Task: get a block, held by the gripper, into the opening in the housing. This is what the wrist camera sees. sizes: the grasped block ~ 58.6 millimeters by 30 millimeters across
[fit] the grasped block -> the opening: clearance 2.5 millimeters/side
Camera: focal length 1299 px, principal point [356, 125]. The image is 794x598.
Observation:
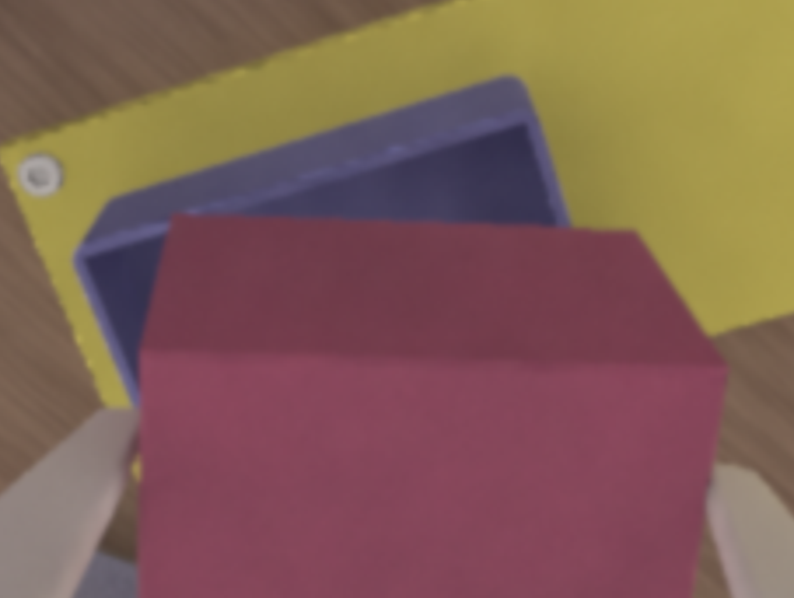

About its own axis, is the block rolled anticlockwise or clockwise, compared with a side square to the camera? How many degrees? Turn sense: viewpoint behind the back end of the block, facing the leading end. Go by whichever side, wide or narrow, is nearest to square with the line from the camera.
clockwise, 13.1 deg
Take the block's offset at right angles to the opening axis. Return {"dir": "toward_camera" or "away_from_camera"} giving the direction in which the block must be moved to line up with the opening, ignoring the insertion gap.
{"dir": "away_from_camera"}
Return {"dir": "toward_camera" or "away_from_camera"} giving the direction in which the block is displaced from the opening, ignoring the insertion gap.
{"dir": "toward_camera"}
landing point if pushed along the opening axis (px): [398, 290]
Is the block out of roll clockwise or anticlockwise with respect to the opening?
clockwise
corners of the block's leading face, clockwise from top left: [178, 216], [628, 232], [603, 430], [174, 419]
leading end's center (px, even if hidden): [398, 327]
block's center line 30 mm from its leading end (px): [421, 453]
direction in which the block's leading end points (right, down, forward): [-0.05, -0.30, 0.95]
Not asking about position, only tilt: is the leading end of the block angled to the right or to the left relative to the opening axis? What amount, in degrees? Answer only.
left, 4.6 deg
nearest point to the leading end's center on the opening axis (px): [337, 342]
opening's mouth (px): [340, 304]
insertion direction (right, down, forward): [0.03, -0.28, 0.96]
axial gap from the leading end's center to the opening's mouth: 11.8 mm
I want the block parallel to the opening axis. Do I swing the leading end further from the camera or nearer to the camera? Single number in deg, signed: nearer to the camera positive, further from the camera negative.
-1.0
